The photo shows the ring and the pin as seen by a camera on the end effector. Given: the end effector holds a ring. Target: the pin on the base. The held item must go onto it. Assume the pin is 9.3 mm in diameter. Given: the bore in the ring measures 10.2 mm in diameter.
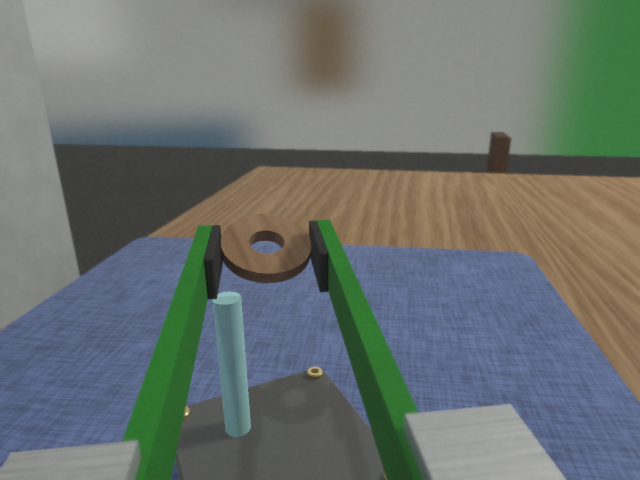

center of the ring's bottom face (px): [266, 252]
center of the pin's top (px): [226, 297]
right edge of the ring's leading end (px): [309, 251]
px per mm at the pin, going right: 3.1
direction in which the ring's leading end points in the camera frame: [-0.13, 0.76, 0.64]
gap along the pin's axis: 20.0 mm
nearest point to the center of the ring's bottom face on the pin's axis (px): [221, 241]
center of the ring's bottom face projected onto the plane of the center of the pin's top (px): [269, 311]

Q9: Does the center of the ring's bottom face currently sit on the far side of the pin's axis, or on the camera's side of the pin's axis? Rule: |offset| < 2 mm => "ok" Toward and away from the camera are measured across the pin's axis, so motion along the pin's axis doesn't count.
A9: camera's side

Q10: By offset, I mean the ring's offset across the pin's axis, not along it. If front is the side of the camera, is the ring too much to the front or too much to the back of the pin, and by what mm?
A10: Too much to the front, 12.1 mm.

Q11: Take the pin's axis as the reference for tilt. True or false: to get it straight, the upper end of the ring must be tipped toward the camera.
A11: False

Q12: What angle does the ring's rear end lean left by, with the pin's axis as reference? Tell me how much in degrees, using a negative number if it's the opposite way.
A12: -4.1

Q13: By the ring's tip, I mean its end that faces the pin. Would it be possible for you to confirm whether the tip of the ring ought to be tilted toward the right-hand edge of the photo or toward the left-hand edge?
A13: It ought to be tilted toward the right-hand edge.
